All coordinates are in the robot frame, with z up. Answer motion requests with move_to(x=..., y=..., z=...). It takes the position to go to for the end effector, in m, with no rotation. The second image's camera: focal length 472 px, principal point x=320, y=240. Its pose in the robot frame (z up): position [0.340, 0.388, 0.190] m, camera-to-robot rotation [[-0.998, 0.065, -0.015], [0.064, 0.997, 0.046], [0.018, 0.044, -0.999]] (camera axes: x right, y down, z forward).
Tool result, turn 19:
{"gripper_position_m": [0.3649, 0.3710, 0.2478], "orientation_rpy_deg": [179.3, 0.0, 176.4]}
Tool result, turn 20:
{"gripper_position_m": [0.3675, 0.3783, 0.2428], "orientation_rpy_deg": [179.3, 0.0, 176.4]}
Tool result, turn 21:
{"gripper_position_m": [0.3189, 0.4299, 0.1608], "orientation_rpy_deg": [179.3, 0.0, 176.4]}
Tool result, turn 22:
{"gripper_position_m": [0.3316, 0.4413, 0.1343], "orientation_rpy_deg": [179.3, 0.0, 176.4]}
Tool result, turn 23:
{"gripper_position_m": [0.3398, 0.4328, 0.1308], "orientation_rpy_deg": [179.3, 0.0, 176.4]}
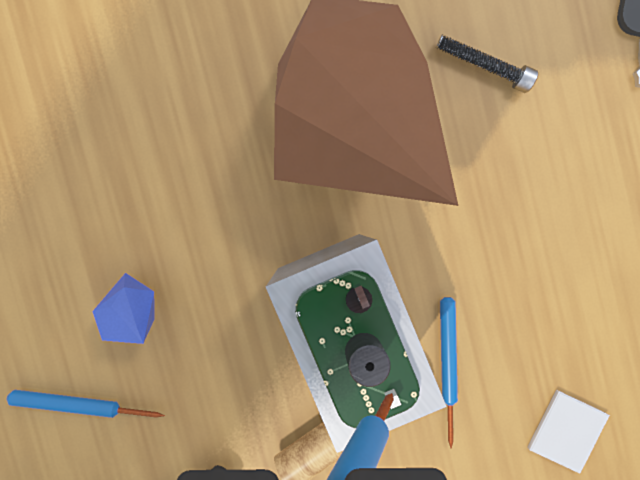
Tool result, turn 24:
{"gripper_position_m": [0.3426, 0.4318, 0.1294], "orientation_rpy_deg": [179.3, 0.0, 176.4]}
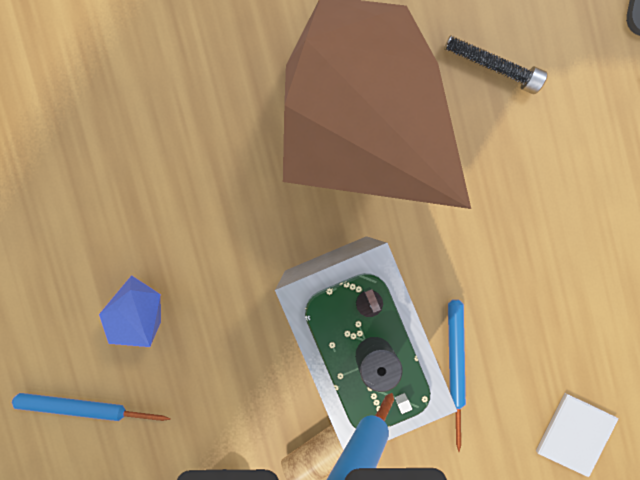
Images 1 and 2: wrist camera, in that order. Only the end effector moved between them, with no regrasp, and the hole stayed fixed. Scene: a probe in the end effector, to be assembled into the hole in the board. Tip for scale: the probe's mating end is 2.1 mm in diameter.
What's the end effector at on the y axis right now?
0.4318 m
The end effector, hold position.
move_to(x=0.3426, y=0.4318, z=0.1294)
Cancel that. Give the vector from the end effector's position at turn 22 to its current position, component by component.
[0.0110, -0.0095, -0.0049]
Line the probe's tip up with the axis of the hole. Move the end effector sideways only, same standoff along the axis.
move_to(x=0.3433, y=0.4300, z=0.1294)
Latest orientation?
[179.3, 0.0, 176.4]
